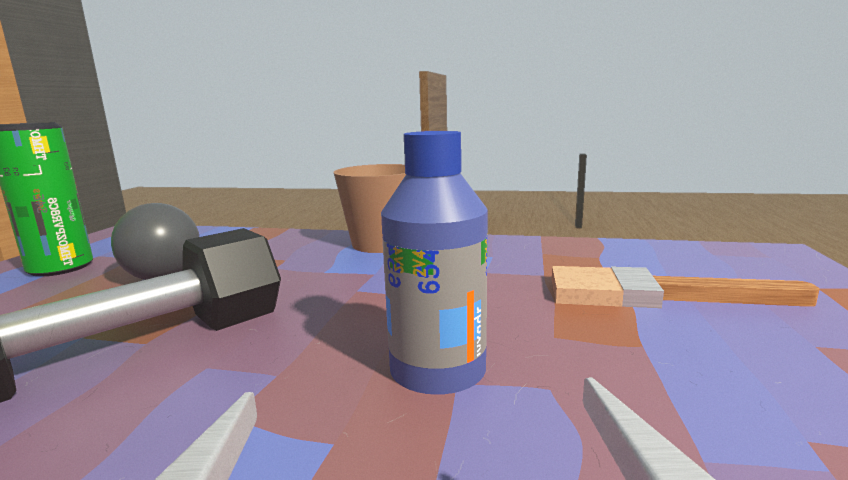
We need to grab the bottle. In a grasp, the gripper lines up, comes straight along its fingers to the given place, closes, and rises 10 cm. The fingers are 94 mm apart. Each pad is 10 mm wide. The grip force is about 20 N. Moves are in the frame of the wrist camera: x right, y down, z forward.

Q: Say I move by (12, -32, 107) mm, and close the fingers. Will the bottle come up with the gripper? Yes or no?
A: Yes

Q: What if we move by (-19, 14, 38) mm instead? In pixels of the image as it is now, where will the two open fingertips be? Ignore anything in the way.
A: (241, 406) and (498, 395)

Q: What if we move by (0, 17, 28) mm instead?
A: (284, 424) and (556, 412)

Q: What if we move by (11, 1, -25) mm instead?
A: (266, 447) and (667, 429)

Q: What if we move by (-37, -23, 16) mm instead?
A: (155, 316) and (450, 304)

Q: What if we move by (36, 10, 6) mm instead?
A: (384, 429) and (696, 415)

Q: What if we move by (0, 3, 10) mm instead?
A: (267, 403) and (572, 390)

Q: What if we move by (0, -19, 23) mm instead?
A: (280, 323) and (560, 312)
